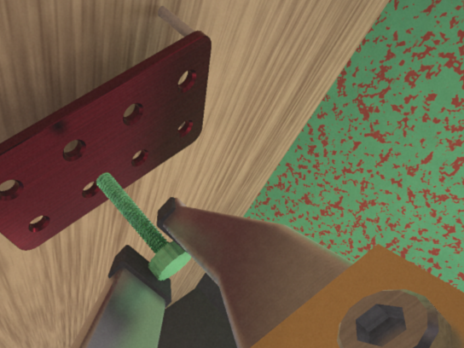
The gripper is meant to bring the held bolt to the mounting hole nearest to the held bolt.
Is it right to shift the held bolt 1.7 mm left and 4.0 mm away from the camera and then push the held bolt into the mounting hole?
Not yet. That move goes the wrong way. Shift the held bolt 1.7 mm left and 4.0 mm toward the camera. Then slide it straight in.
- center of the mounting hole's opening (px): (74,150)
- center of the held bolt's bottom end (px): (103,178)
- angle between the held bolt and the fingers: 57 deg
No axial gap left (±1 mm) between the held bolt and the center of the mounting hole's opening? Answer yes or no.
no
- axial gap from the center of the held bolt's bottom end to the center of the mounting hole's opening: 18.9 mm
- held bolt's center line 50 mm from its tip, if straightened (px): (170,258)
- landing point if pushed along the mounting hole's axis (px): (81,152)
